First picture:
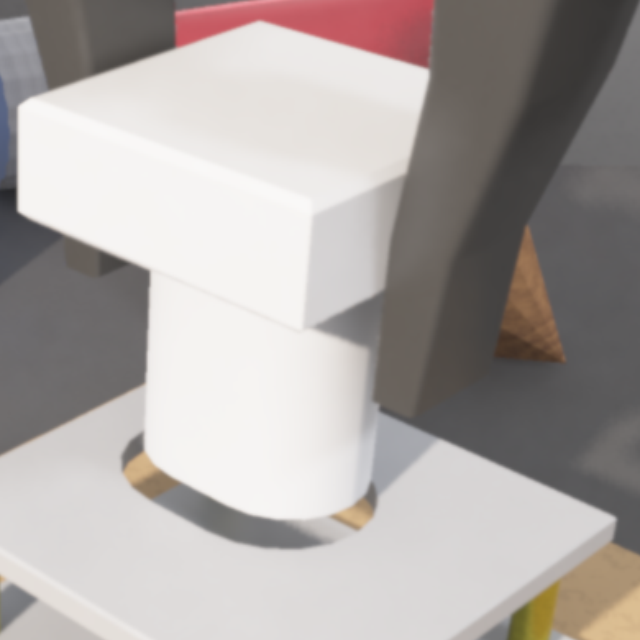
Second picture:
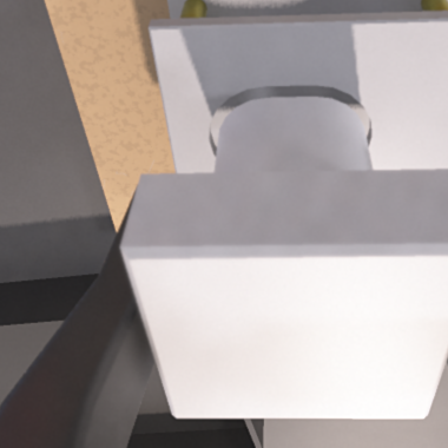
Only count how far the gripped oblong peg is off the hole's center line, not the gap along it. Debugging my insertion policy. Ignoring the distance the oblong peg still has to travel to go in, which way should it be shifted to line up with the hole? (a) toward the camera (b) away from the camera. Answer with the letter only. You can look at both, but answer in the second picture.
b
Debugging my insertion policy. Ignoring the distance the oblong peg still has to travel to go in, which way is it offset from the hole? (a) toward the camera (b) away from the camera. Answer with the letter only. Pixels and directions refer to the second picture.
a
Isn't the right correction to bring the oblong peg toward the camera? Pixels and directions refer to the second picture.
No
